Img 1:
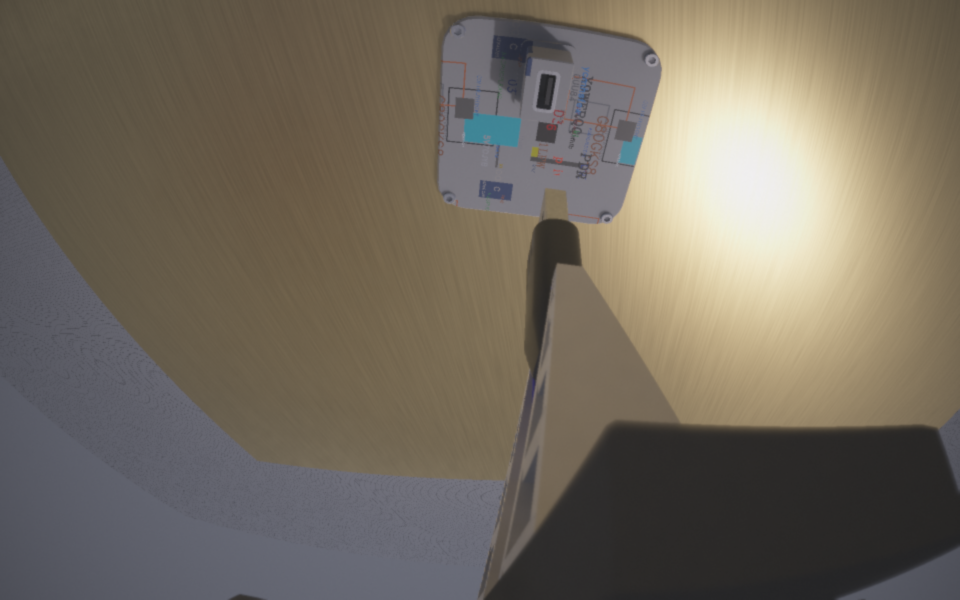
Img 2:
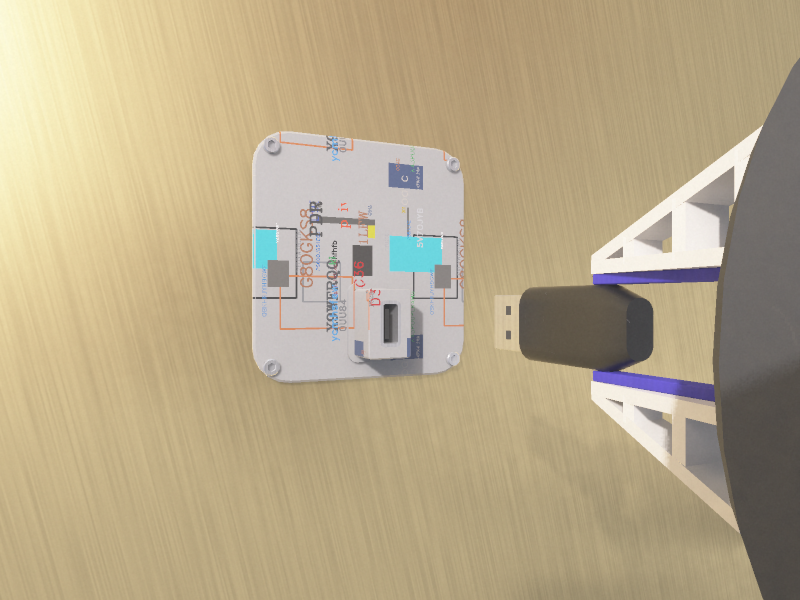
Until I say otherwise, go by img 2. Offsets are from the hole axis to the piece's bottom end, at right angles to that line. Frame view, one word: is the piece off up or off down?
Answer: up
